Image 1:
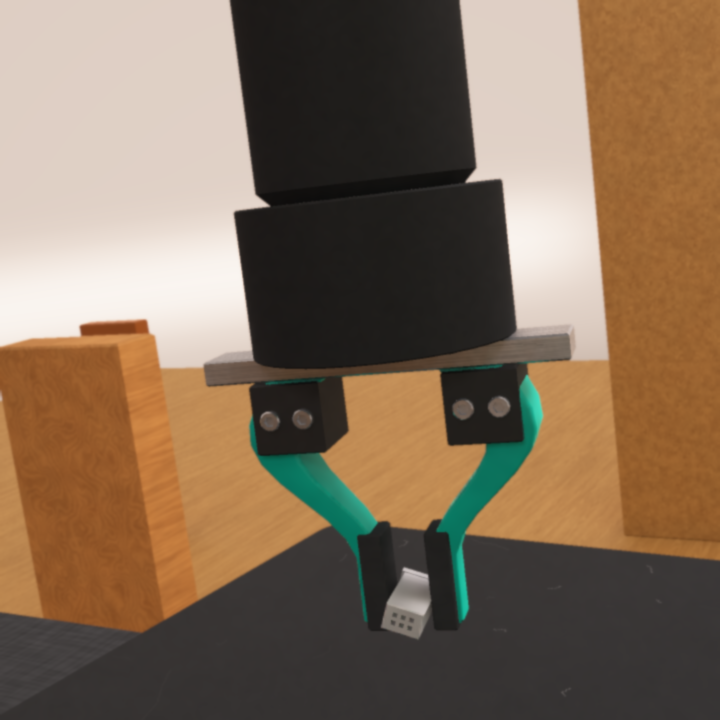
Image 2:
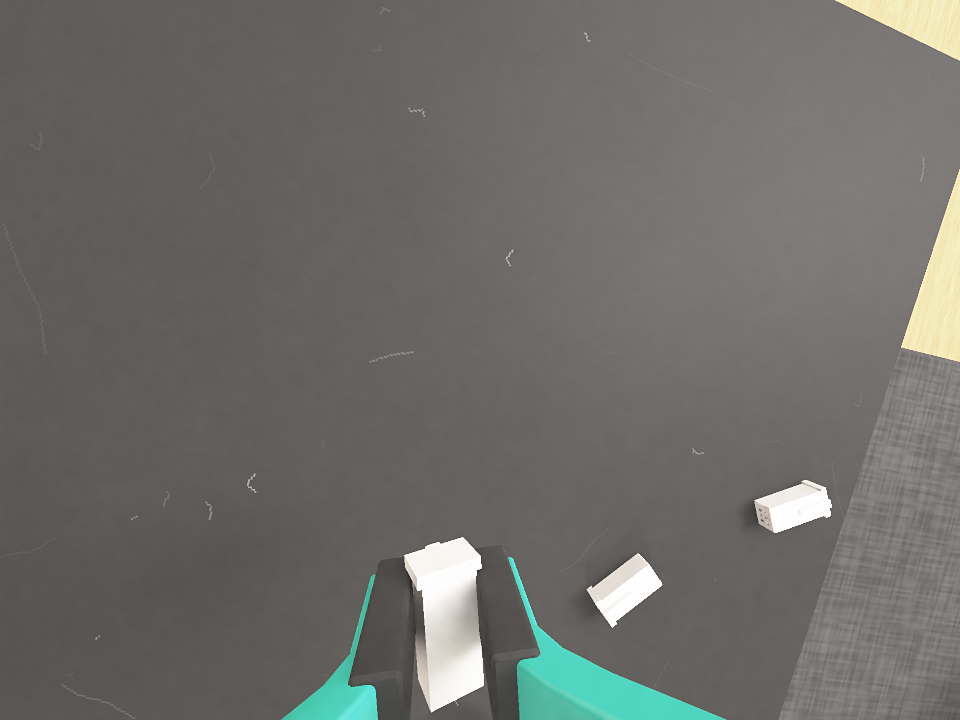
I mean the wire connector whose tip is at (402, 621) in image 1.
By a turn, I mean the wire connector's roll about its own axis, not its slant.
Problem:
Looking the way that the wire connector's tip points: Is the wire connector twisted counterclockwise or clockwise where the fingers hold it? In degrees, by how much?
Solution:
Counterclockwise, 20°
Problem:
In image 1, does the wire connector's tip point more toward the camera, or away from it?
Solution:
Toward
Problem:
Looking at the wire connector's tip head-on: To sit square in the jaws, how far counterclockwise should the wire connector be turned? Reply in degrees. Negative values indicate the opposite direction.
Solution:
20
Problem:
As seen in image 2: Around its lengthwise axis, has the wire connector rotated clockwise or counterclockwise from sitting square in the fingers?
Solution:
Counterclockwise
